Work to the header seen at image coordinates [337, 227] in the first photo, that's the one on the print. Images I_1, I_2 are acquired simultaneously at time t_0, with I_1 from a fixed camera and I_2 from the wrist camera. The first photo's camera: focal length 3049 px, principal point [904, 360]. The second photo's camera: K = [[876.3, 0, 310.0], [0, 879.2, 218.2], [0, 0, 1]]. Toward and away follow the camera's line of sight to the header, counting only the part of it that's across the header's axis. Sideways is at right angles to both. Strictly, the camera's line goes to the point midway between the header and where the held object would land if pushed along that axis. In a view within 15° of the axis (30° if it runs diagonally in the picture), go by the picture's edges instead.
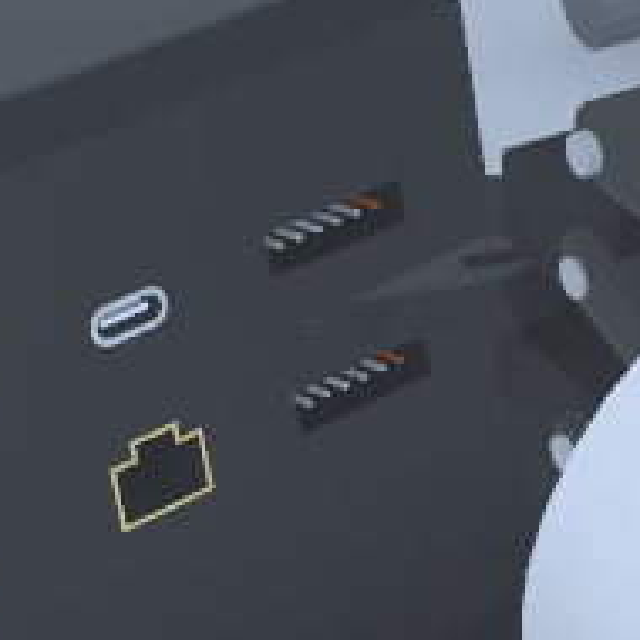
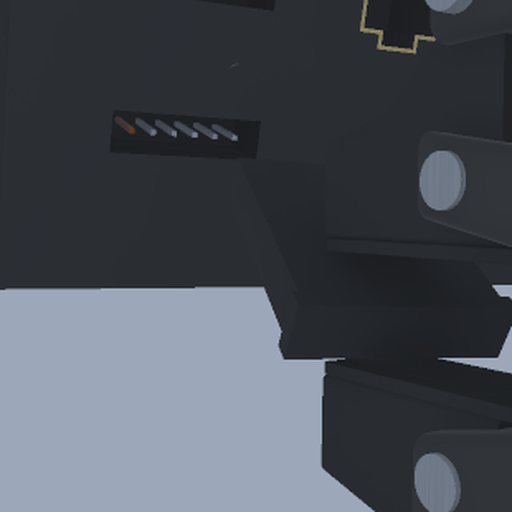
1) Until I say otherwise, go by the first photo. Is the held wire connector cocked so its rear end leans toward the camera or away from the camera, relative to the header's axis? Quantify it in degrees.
6° toward
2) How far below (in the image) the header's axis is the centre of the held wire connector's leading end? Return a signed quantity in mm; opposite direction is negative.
4.5
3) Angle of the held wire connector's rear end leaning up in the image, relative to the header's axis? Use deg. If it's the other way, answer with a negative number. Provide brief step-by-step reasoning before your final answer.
Leading end at [420, 292]
20 mm back along its center line: [533, 276]
If it were straight, that would be at [536, 329]
The difference has a component of 49.8 px up in the image
At about 8.95 px/mm, that's 49.8 / 8.95 = 5.6 mm
Its rear end leans asin(5.6 / 20) = 16° that way, so its leading end points down in the image
=> 16
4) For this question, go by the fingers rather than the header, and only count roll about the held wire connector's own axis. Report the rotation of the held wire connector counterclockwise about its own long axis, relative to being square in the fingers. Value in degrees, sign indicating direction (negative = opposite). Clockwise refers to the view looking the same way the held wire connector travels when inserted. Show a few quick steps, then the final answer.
Across its leading end, its midline runs from [412, 270] to [428, 314]
Square in the fingers, that would run from [411, 270] to [428, 313]
So it's rolled about 2° clockwise
=> -2
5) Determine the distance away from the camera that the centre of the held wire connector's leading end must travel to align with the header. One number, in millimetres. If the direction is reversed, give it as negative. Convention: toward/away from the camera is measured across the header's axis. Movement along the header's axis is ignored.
7.4
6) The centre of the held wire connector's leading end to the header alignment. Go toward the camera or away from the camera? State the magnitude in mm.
7.4 mm away
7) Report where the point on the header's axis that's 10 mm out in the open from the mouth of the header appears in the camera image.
[389, 243]
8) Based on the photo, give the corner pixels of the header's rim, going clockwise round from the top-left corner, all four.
[264, 234], [399, 177], [406, 220], [272, 278]
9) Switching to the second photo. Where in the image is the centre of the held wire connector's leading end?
[318, 183]
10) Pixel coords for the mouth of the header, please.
[187, 136]
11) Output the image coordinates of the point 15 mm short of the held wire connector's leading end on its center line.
[359, 254]
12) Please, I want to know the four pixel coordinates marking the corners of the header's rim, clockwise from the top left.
[113, 110], [260, 121], [256, 160], [109, 152]
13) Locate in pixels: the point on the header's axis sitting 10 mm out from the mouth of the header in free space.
[208, 150]
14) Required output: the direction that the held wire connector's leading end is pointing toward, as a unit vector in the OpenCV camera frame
[-0.28, -0.53, 0.80]
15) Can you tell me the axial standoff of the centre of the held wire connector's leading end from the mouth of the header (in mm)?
25.8
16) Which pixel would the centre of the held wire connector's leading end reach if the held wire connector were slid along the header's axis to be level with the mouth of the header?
[245, 142]
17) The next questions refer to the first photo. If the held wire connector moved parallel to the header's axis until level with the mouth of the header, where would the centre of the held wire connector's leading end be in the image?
[281, 248]
